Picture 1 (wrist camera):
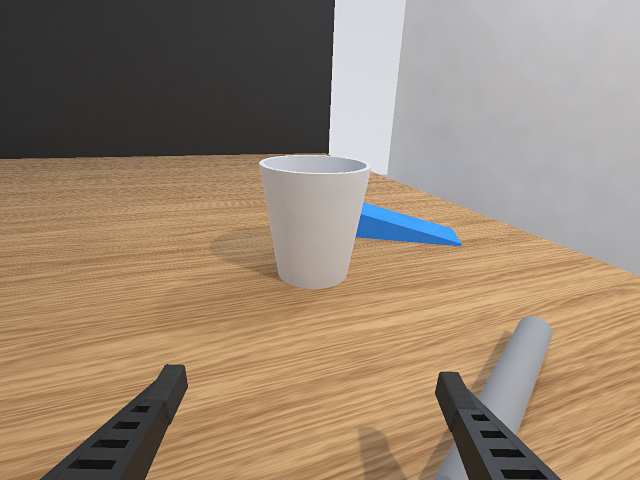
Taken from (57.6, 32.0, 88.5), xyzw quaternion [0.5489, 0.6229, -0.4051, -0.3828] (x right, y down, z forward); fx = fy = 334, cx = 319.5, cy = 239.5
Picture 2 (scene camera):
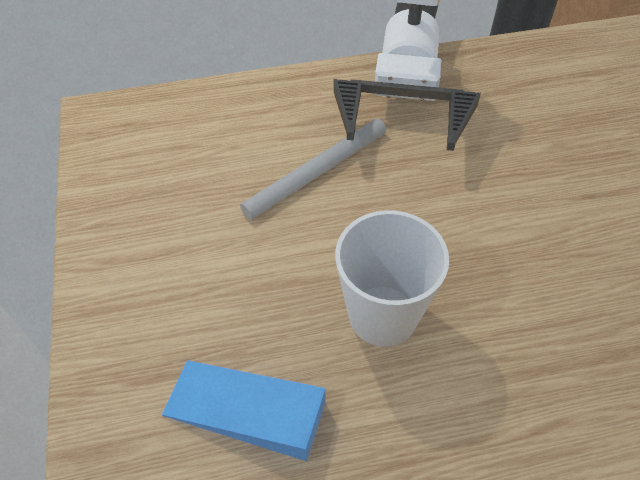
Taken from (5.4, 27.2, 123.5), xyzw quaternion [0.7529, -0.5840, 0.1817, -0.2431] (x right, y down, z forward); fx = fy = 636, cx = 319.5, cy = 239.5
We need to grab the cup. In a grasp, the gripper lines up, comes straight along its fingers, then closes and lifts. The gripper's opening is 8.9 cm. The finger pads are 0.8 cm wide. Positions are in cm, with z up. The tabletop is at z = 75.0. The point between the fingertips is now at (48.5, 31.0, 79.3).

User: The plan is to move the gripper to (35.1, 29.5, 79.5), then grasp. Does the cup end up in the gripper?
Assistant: No

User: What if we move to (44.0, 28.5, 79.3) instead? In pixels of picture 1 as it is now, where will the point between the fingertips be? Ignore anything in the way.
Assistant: (272, 303)
